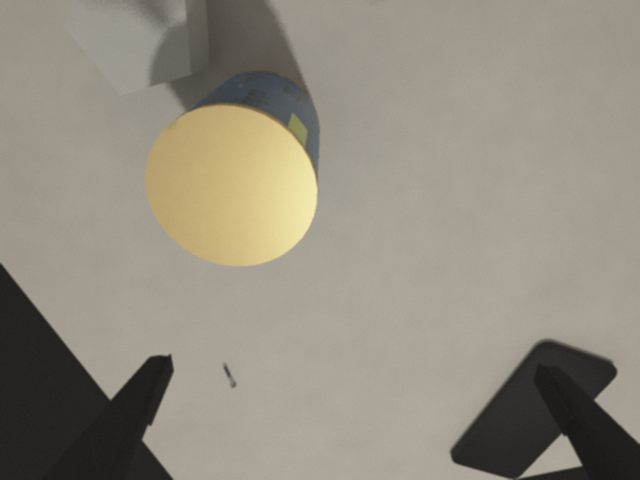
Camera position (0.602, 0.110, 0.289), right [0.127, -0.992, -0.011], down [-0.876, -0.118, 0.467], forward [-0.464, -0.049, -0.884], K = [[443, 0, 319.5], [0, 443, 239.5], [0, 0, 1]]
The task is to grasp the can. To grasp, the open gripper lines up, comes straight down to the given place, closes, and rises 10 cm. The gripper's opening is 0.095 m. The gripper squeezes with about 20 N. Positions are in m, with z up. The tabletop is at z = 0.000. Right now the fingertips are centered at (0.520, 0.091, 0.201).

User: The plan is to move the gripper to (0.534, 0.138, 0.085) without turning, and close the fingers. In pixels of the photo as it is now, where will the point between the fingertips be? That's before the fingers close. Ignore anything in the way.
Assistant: (246, 159)

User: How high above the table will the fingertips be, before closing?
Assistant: 0.085 m

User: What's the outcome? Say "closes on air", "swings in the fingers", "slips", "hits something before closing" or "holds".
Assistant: holds

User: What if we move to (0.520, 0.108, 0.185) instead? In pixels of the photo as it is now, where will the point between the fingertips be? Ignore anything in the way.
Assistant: (292, 320)

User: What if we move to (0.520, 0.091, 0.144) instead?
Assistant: (345, 256)

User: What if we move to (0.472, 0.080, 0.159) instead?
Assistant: (354, 382)

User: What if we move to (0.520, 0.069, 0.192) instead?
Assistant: (430, 351)

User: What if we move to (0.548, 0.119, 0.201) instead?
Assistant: (255, 263)

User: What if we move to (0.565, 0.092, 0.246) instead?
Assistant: (423, 357)

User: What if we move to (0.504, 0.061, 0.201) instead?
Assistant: (450, 419)
